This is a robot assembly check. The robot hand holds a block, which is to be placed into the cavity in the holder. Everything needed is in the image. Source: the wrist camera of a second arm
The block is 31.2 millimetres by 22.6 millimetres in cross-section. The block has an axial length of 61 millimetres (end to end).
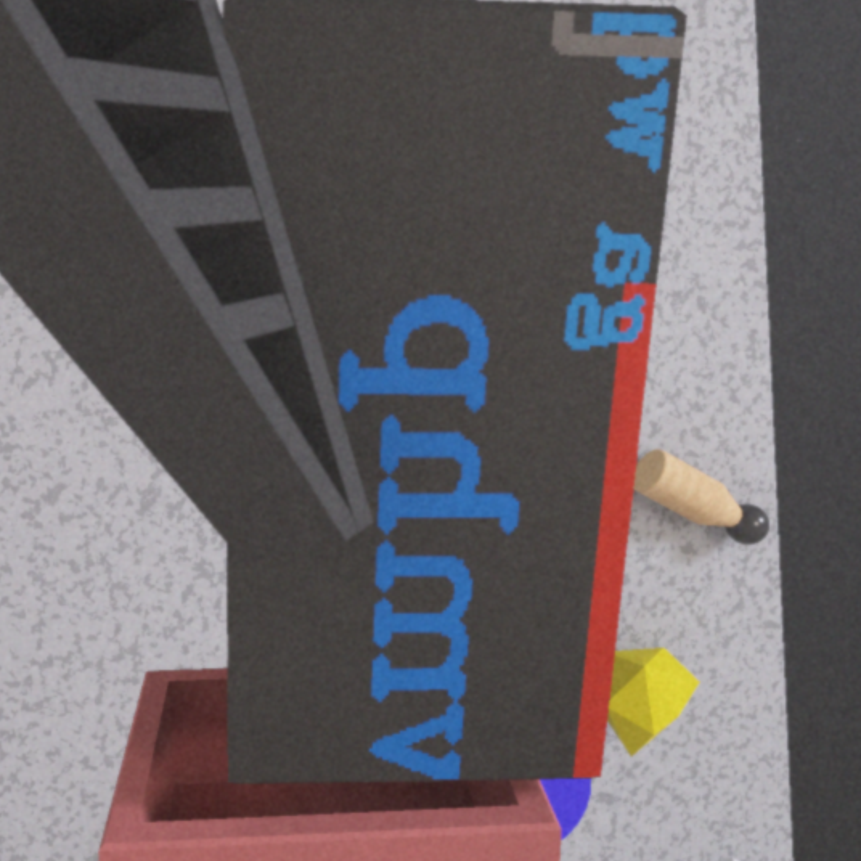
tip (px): [399, 710]
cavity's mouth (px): [323, 736]
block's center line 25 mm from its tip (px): [411, 458]
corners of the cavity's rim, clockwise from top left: [168, 680], [466, 669], [519, 805], [138, 822]
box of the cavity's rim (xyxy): [138, 669, 519, 822]
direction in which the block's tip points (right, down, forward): [-0.02, 0.96, 0.27]
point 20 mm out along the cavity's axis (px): [320, 538]
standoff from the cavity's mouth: 2.5 mm
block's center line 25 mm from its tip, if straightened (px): [400, 456]
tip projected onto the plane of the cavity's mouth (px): [399, 734]
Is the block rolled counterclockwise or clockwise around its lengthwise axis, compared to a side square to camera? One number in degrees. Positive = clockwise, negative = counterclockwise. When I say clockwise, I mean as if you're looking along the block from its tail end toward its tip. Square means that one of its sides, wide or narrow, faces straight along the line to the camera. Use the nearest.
-9
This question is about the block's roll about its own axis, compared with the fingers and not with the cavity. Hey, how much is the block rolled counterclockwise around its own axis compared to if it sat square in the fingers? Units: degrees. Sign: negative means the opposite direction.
+31
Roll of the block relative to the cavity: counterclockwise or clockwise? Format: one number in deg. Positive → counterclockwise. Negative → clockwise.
0
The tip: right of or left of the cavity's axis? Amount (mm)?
7.2 mm right
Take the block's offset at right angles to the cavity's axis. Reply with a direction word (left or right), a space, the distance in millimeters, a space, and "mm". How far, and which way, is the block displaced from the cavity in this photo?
right 7.2 mm
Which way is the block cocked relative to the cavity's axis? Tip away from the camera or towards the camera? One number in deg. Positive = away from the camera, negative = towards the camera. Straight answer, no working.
+1
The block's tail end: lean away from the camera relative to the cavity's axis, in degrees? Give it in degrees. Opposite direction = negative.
-1
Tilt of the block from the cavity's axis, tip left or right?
left
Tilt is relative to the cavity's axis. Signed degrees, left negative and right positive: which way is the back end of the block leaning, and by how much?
+2°
